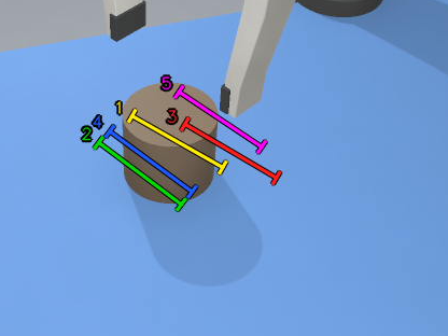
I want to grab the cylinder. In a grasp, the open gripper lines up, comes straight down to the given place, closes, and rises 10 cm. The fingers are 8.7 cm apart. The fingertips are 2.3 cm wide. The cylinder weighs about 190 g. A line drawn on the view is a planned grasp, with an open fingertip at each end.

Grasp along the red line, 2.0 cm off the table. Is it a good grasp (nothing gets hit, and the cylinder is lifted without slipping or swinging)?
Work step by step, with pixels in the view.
Open fingertips: [185, 124] and [276, 177]
Way in: a finger hits the cylinder at [169, 91].
Answer: No
